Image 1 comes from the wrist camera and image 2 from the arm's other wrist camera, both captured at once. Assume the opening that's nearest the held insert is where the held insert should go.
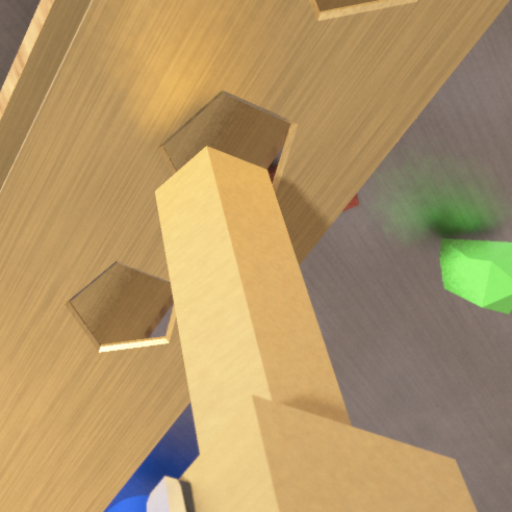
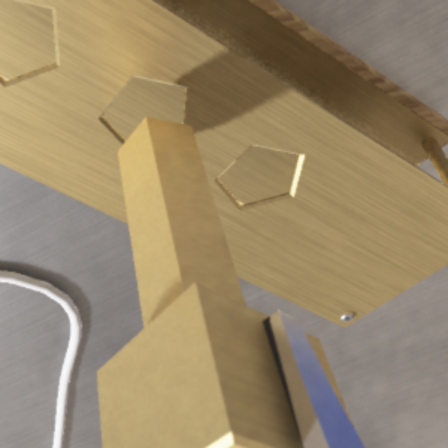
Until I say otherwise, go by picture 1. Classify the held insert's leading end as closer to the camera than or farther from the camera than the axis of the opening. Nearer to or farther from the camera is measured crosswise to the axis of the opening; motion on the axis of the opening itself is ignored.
farther

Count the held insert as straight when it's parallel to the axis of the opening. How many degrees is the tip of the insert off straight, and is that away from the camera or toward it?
2°, toward the camera

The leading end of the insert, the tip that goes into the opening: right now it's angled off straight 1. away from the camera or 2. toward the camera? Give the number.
2

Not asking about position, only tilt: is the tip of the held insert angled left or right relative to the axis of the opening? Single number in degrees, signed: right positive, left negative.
-3

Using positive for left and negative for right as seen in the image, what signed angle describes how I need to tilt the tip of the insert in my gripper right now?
-3°
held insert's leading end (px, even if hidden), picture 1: [211, 191]
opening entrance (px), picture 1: [228, 155]
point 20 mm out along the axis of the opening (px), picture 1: [239, 212]
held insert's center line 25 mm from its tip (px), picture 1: [231, 273]
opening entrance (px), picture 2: [147, 115]
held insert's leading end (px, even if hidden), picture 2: [156, 146]
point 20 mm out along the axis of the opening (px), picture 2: [153, 159]
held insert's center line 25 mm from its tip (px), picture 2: [169, 202]
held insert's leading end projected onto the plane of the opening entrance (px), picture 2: [154, 127]
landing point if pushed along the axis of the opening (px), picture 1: [207, 168]
